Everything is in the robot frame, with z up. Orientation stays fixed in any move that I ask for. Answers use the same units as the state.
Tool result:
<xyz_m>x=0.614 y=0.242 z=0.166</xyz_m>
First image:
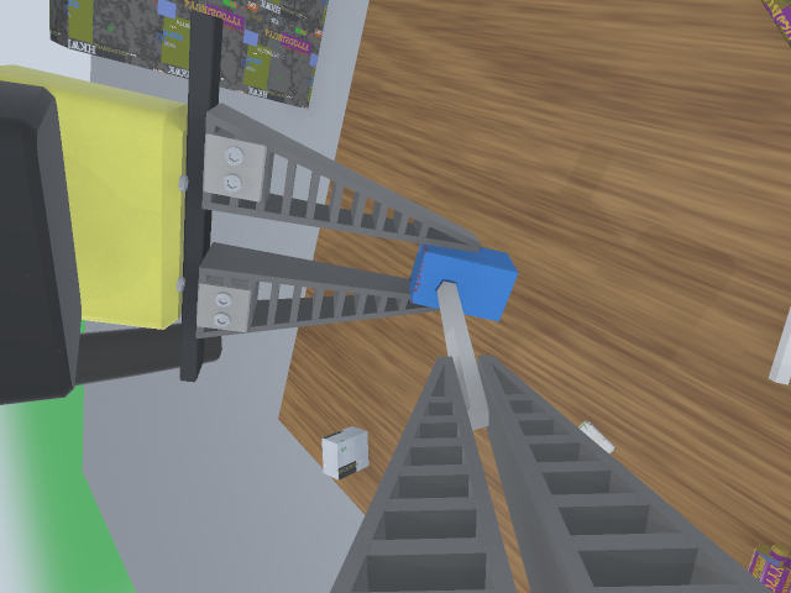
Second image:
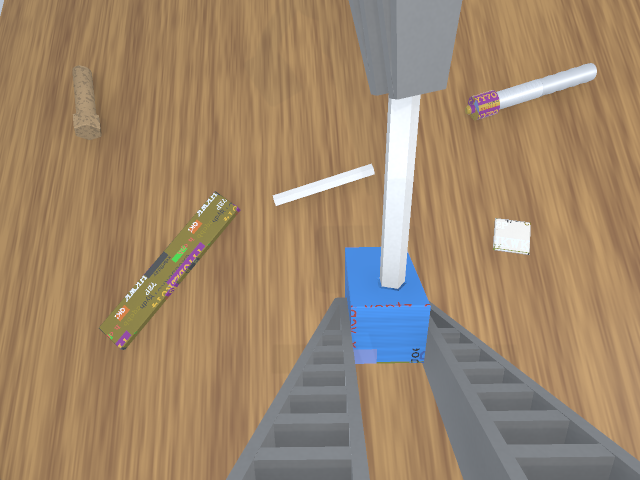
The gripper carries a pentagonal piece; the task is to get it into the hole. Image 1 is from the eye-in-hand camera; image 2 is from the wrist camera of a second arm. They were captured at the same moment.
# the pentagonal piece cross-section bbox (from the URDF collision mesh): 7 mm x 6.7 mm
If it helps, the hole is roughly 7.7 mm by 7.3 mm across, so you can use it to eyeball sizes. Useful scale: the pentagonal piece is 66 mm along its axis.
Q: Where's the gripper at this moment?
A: x=0.614 y=0.242 z=0.166
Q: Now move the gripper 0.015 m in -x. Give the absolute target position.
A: x=0.599 y=0.242 z=0.166
